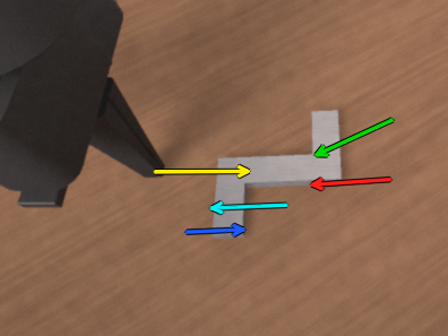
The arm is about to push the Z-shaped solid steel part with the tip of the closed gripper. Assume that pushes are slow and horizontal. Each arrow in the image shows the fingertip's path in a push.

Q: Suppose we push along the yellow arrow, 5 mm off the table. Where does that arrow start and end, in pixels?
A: From (155, 171) to (248, 171)

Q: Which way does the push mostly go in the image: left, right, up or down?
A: right

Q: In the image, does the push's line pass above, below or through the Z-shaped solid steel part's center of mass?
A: Through it

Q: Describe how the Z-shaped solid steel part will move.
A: It slides along with almost no turn.
